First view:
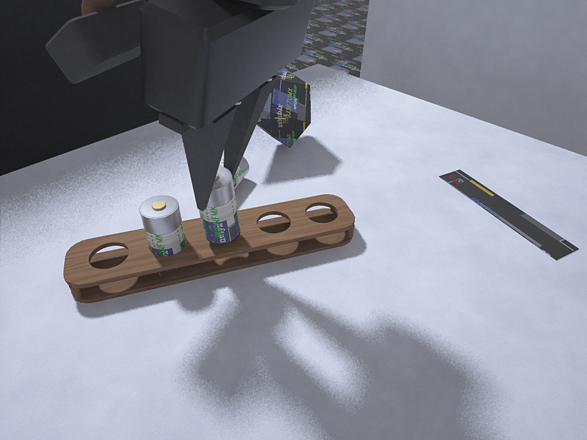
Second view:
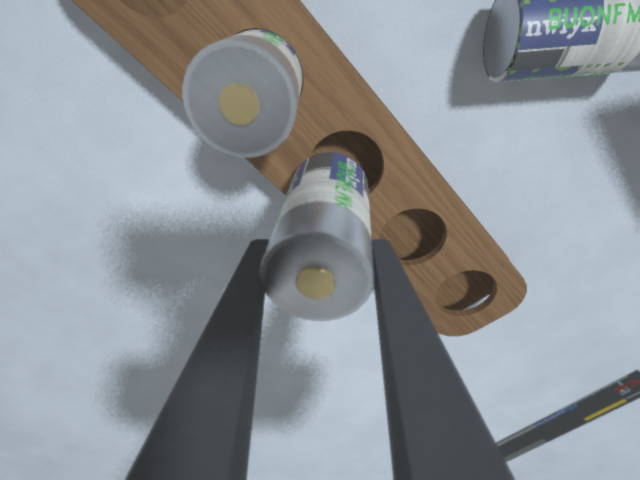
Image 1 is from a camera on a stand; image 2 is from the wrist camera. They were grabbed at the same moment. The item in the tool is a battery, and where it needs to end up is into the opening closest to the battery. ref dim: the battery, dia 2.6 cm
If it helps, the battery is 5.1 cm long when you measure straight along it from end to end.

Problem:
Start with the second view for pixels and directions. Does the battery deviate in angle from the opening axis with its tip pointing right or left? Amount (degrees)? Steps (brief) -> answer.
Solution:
Tip at [329, 188]
50 mm back along its center line: [316, 281]
If it were straight, that would be at [335, 282]
The difference has a component of 19.4 px left
At about 4.4 px/mm, that's 19.4 / 4.4 = 4.4 mm
Its tail end leans asin(4.4 / 50) = 5° that way, so its tip points right
Final answer: Right, 5°
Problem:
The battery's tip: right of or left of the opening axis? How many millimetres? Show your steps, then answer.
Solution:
Tip at [329, 188], opening at [345, 168]
Gap along the axis ≈ 7.5 mm
Pushed straight in, it lands at [329, 179]
Its miss has a component of 17.8 px left
Scale that way ≈ 2.81 px/mm
Offset = 17.8 / 2.81 = 6.3 mm
Final answer: Left, 6.3 mm
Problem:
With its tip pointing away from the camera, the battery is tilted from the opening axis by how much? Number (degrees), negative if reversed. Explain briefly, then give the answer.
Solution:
Tip at [329, 188]
50 mm back along its center line: [316, 281]
If it were straight, that would be at [335, 282]
The difference has a component of 2.4 px closer to the camera
At about 3.43 px/mm, that's 2.4 / 3.43 = 0.7 mm
Its tail end leans asin(0.7 / 50) = 1° that way, so its tip points farther from the camera
Final answer: 1
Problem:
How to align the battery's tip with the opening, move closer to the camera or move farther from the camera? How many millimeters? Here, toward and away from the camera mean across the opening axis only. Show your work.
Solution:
The second view: tip at [329, 188], opening at [345, 168]
The first view: tip at [222, 230], opening at [222, 232]
Let g be the gap along the axis, d the offset away from the second view's camera, and s the offset to the right in the second view
s ≈ -6.3 mm
In the second view it looks 5.7 mm out along the axis: 0.38 g + 0.92 d + 0.06 s = 5.7
In the first view it looks 0.9 mm out along the axis: 0.75 g - 0.32 d + 0.58 s = 0.9
Solving: g = 7.6 mm, d = 3.5 mm
Final answer: Closer, 3.5 mm
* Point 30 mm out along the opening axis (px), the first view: [218, 200]
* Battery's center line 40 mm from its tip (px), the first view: [214, 189]
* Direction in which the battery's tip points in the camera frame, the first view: [0.02, 0.71, 0.70]
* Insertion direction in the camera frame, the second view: [0.00, -0.54, 0.84]
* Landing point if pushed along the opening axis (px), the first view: [223, 238]
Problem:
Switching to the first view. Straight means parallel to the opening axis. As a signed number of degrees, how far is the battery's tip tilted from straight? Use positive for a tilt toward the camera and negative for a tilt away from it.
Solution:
-4°
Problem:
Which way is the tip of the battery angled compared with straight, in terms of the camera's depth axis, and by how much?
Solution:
Away from the camera, 4°
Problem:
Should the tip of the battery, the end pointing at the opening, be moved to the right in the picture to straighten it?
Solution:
No
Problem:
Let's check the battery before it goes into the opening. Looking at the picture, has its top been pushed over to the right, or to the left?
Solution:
Left
